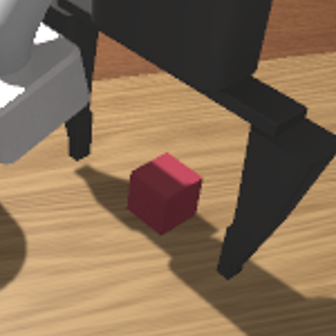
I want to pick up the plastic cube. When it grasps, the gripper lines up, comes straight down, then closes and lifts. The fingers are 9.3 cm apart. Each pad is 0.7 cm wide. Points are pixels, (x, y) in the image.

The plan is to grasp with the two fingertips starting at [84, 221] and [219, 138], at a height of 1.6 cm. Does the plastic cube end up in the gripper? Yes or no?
Yes
